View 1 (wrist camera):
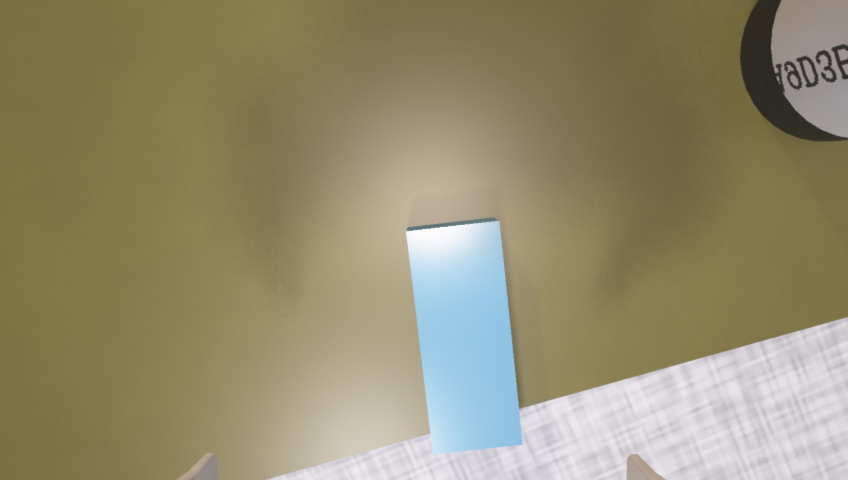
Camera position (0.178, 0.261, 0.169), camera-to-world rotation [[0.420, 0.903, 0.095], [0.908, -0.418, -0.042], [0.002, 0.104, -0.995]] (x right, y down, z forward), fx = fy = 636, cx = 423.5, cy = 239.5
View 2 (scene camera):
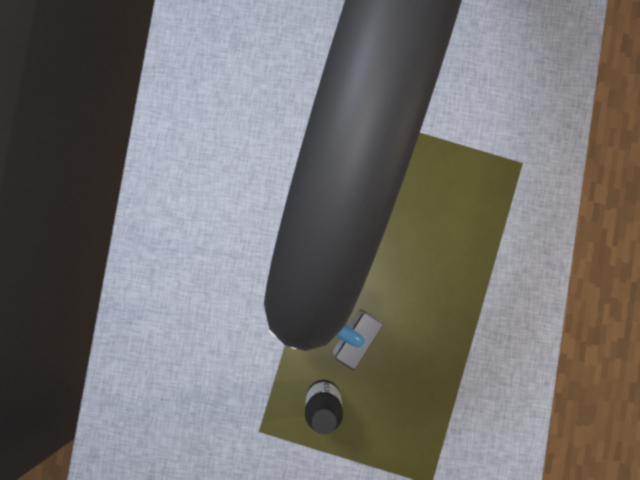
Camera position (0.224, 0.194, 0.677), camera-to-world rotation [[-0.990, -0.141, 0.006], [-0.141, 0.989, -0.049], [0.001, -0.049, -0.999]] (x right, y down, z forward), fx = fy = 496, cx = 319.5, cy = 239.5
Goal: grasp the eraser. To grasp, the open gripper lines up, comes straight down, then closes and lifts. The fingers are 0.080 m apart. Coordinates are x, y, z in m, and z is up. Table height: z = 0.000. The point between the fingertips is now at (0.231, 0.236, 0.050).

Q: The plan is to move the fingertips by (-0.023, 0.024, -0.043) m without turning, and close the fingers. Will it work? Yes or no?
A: Yes

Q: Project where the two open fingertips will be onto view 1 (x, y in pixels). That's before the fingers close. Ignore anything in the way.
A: (312, 278) and (622, 279)
